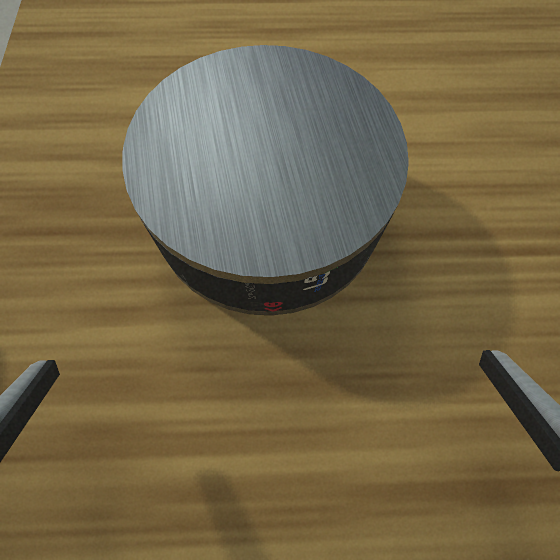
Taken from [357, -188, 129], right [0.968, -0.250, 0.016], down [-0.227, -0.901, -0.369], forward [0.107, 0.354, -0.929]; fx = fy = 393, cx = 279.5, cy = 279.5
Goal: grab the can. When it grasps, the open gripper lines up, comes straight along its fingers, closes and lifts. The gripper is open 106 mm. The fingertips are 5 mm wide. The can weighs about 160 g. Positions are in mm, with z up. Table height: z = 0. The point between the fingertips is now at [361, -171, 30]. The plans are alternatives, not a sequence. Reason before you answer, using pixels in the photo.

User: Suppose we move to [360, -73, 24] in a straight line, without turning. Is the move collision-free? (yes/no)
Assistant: Path of the gripper's tip: [271, 361] to [202, 93]
Height above the table: 30 mm to 24 mm
After 54 mm, a finger hits the can at [400, 184].
Answer: no

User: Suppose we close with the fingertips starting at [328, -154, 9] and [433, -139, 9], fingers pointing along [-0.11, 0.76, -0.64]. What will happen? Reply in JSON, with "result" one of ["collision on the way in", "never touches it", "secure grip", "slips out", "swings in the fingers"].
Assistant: Open fingertips: [153, 344] and [448, 230]
Their height above the table: 9 mm
Way in: clear.
The fingers overlap it by 8 mm from their tips.
They meet a corner or a slope.
That's too steep for friction to hold.
Answer: {"result": "slips out"}

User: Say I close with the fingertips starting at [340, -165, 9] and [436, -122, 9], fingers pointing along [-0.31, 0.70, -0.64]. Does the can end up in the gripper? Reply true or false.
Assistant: Open fingertips: [197, 370] and [438, 188]
Their height above the table: 9 mm
Way in: clear.
The fingers overlap it by 10 mm from their tips.
They meet a corner or a slope.
That's too steep for friction to hold.
Answer: false

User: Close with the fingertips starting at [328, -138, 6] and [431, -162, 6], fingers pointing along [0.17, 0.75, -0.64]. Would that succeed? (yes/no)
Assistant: Open fingertips: [148, 301] and [468, 295]
Their height above the table: 6 mm
Way in: clear.
The fingers overlap it by 7 mm from their tips.
They only catch its edge, so the first finger pushes it aside.
Answer: no
